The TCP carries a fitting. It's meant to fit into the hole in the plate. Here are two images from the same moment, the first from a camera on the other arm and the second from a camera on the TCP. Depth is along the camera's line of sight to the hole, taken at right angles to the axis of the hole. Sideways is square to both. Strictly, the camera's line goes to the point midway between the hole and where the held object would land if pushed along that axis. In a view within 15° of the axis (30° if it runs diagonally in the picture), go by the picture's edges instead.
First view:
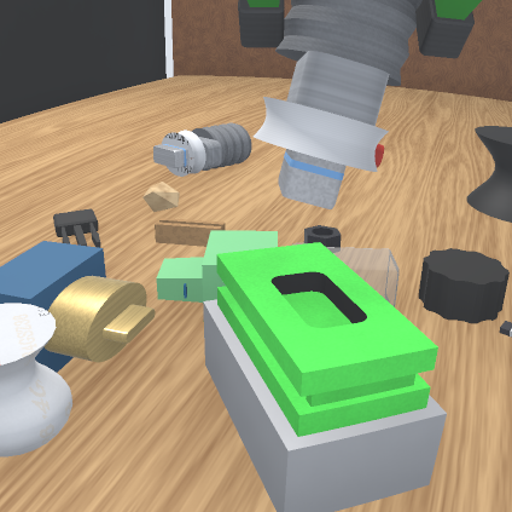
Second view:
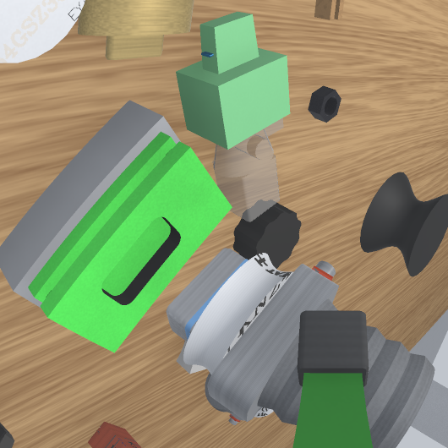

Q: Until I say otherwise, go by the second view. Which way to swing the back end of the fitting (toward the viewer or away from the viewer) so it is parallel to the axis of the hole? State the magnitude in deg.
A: toward, 16 deg
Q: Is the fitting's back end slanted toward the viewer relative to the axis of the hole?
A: no
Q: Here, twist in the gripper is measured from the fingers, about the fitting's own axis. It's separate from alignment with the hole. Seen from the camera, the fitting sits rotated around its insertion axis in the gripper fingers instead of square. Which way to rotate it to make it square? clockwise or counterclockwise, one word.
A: clockwise
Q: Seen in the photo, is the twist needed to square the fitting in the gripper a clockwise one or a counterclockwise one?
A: It's a clockwise twist.
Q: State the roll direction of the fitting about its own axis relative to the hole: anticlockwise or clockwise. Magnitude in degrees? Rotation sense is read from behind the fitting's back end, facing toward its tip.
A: clockwise, 19 deg
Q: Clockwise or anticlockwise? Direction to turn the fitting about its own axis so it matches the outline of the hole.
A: anticlockwise
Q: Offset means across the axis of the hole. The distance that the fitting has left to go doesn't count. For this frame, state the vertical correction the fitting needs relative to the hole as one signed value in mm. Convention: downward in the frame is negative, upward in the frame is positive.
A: -5 mm
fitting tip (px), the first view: x=303, y=195
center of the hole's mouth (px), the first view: x=316, y=297
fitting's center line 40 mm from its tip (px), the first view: x=346, y=35
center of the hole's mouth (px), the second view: x=142, y=262
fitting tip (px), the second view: x=197, y=287
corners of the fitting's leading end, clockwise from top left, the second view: x=225, y=245, x=225, y=268, x=170, y=328, x=165, y=308
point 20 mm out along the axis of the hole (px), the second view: x=179, y=295
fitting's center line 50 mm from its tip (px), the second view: x=354, y=389
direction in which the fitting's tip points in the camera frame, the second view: [-0.85, -0.49, 0.19]
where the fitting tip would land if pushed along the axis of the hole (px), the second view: x=148, y=245
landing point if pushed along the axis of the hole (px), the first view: x=299, y=290
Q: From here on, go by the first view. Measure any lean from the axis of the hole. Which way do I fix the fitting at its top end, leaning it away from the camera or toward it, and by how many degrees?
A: Toward the camera, 10°
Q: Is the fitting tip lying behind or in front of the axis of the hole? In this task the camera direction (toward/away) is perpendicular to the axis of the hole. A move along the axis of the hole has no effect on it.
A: behind
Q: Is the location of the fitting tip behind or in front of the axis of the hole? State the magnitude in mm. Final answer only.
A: behind, 4 mm
